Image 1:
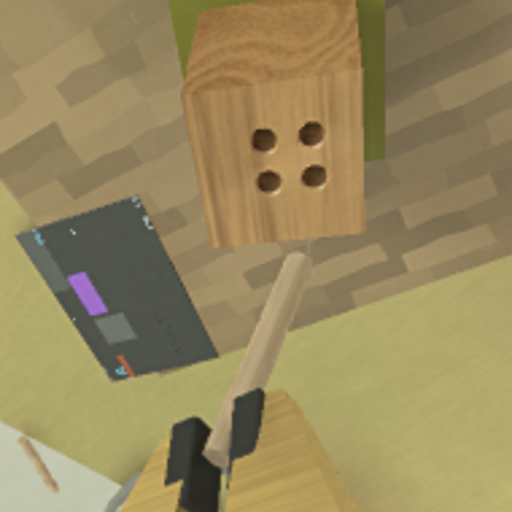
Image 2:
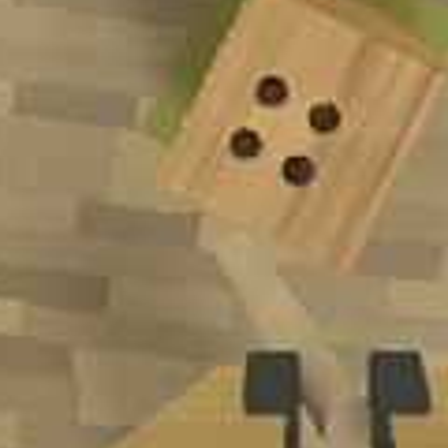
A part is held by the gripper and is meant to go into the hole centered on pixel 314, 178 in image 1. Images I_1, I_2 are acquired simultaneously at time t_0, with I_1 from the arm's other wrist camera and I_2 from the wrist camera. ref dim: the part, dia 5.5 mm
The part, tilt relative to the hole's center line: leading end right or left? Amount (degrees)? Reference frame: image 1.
16° right
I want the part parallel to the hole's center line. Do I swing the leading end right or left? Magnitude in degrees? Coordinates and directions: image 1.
16° left
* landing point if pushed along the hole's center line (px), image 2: (254, 152)
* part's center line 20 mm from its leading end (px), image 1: (265, 344)
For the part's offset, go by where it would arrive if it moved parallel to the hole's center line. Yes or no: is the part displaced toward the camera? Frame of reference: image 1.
Yes
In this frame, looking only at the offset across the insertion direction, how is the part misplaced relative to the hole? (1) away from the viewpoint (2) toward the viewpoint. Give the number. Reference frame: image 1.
2
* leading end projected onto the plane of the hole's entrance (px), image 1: (301, 135)
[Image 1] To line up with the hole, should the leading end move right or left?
right
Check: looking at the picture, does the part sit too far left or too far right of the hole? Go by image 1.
Too far left
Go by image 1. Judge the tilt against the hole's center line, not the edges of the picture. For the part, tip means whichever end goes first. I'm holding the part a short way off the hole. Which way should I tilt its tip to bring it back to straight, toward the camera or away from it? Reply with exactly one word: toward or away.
away
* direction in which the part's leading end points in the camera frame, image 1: [0.37, -0.81, 0.45]
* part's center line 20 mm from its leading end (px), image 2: (279, 317)
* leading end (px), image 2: (236, 252)
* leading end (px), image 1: (299, 263)
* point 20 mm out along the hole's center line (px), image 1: (314, 228)
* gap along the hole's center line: 46.7 mm
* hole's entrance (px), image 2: (271, 92)
